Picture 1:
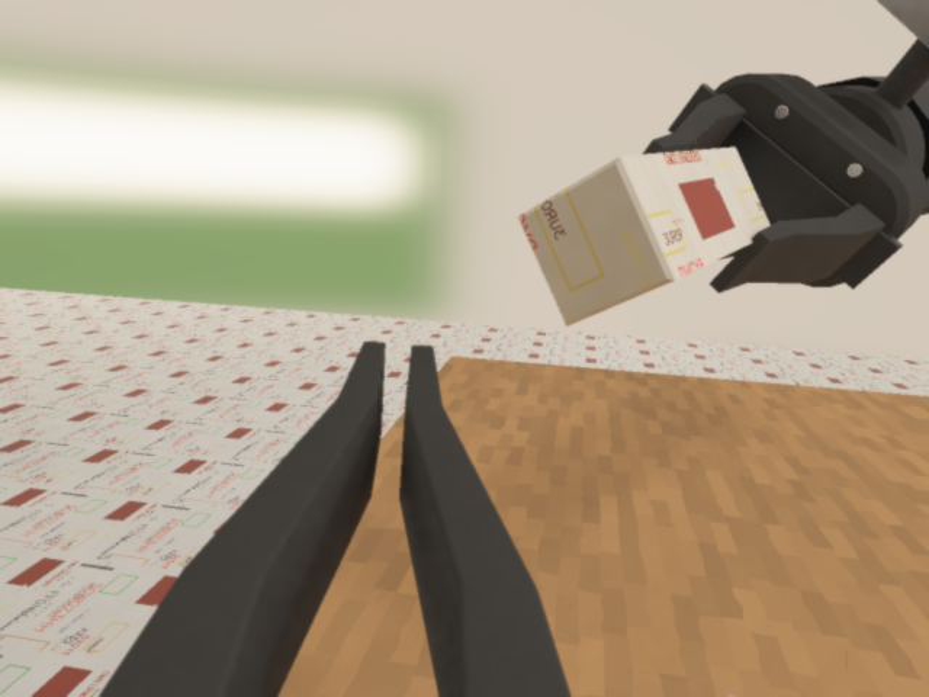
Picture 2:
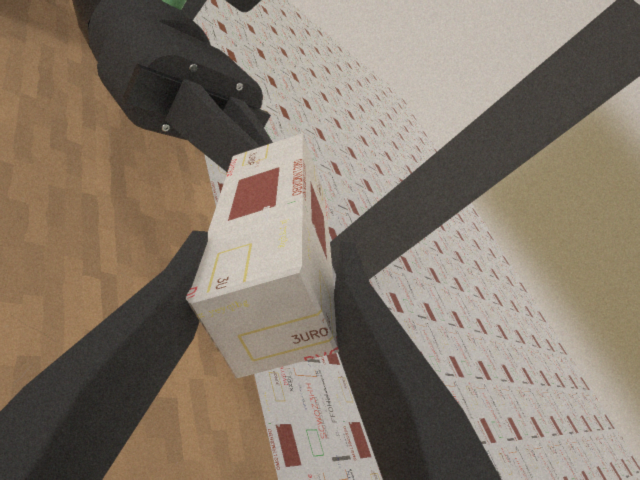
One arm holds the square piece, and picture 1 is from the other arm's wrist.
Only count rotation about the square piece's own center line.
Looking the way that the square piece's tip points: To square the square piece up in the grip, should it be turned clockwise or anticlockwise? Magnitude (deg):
24° clockwise
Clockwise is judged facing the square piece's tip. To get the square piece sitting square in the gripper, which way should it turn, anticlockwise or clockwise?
Anticlockwise
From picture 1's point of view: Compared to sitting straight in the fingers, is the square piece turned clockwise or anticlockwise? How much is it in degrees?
24° clockwise
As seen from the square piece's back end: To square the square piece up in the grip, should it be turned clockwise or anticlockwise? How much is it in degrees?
24° clockwise
